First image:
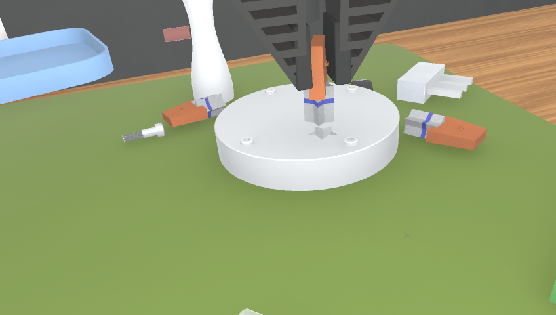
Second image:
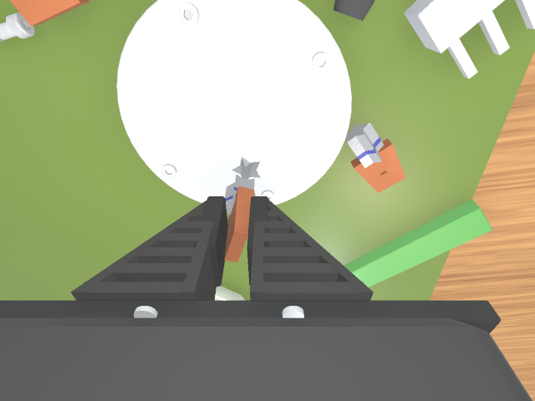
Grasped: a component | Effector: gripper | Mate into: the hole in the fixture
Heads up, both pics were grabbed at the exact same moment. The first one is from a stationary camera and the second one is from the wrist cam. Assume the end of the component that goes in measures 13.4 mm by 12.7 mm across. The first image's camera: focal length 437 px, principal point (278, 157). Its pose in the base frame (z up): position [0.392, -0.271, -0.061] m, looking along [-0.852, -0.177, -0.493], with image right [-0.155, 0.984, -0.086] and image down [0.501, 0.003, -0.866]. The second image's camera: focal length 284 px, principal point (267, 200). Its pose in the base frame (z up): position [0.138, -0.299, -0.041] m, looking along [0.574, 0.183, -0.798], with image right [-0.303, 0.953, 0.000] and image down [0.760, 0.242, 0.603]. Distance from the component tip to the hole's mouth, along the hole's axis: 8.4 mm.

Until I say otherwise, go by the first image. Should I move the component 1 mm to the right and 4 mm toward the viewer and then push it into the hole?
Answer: Not yet. That move goes the wrong way. Move the component 1 mm to the right and 4 mm away from the viewer. Then push it straight in.
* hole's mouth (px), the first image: (322, 132)
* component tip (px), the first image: (319, 119)
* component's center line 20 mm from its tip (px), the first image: (318, 78)
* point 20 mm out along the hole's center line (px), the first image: (321, 92)
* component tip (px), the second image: (242, 186)
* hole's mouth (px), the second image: (247, 169)
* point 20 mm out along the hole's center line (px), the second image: (244, 195)
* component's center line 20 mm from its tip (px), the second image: (239, 215)
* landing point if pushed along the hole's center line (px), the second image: (243, 176)
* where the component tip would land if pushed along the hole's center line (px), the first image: (320, 135)
